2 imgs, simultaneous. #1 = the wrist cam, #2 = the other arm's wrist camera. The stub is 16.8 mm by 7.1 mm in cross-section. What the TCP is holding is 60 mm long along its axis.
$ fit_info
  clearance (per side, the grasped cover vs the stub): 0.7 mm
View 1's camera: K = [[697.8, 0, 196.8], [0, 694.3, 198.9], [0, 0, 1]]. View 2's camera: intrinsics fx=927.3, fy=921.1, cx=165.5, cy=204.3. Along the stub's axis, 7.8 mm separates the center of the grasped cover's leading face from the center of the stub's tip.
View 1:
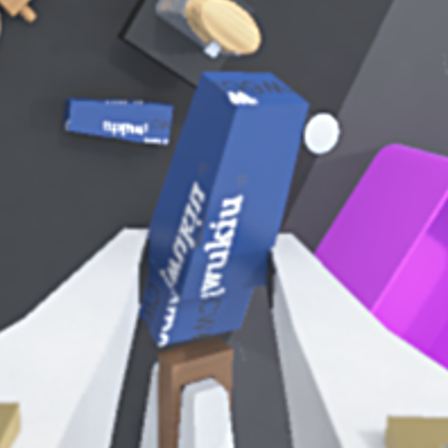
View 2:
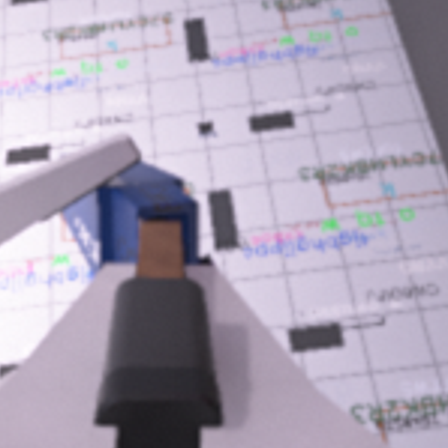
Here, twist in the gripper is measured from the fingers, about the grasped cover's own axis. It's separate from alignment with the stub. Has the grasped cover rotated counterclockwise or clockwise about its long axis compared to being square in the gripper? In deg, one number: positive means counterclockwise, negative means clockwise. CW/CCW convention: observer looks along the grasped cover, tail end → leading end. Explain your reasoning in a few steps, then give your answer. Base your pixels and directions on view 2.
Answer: Across its leading end, its midline runs from (137, 263) to (200, 255)
Square in the fingers, that would run from (141, 278) to (196, 240)
So it's rolled about 30° counterclockwise
Answer: 30

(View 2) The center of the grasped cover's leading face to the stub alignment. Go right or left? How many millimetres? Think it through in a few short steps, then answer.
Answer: Leading end at (169, 259), stub at (160, 266)
Gap along the axis ≈ 7.8 mm
Pushed straight on, it lands at (169, 272)
Its miss has a component of 9.1 px right
Scale that way ≈ 5.51 px/mm
Offset = 9.1 / 5.51 = 1.7 mm
Answer: Left, 1.7 mm

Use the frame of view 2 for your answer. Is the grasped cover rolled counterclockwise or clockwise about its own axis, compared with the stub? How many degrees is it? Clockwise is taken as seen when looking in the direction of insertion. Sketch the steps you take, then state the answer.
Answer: Across its leading end, its midline runs from (137, 263) to (200, 255)
Matched to the stub, that would run from (137, 262) to (200, 256)
So it's rolled about 2° clockwise
Answer: Clockwise, 2 deg

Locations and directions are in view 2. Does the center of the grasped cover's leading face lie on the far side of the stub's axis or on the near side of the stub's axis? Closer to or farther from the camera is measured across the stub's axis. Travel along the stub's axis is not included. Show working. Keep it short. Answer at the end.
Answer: View 2: leading end at (169, 259), stub at (160, 266)
View 1: leading end at (188, 319), stub at (195, 350)
Let g be the gap along the axis, d the offset away from view 2's camera, and s the offset to the right in view 2
s ≈ 1.6 mm
In view 2 it looks 1.4 mm out along the axis: 0.32 g - 0.95 d + 0.01 s = 1.4
In view 1 it looks 7.3 mm out along the axis: 0.88 g - 0.25 d + 0.4 s = 7.3
Solving: g = 7.9 mm, d = 1.2 mm
Answer: Far side

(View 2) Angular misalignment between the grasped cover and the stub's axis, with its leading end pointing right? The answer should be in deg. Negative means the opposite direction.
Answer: 19

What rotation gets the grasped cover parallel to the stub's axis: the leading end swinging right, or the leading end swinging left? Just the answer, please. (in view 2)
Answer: Left
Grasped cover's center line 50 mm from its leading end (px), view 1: (242, 132)
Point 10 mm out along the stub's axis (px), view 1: (196, 312)
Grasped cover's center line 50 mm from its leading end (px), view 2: (98, 192)
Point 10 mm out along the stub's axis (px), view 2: (160, 250)
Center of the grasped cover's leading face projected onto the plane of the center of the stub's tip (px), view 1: (188, 349)

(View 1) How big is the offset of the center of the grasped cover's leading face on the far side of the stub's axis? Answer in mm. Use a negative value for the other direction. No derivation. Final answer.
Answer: 0.8

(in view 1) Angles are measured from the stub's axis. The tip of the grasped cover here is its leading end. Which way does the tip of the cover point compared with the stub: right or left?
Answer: Left

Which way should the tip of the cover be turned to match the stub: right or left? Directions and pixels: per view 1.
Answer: Right
